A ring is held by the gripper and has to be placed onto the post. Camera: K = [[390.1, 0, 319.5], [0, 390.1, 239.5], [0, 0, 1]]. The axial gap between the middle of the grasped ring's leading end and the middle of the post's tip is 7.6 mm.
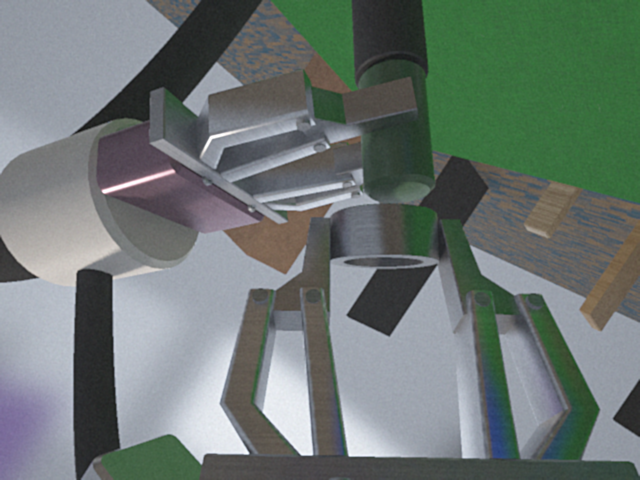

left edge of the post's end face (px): (369, 195)
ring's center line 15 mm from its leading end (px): (382, 258)
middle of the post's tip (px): (399, 193)
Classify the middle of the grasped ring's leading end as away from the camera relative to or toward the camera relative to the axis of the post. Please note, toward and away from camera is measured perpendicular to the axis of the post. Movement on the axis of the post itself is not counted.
away
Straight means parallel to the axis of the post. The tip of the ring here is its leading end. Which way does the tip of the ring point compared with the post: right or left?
Right
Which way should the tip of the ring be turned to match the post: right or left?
Left
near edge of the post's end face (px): (399, 182)
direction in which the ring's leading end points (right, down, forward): [0.02, -0.98, 0.18]
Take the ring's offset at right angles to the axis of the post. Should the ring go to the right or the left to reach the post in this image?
The right
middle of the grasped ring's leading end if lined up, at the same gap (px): (400, 213)
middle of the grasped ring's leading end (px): (382, 217)
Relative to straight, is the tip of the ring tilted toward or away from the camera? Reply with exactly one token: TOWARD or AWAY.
TOWARD
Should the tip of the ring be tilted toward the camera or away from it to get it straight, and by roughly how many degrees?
Away from the camera, 3°
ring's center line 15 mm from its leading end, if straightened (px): (384, 258)
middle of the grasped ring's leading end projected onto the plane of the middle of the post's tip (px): (381, 197)
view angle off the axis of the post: 70°
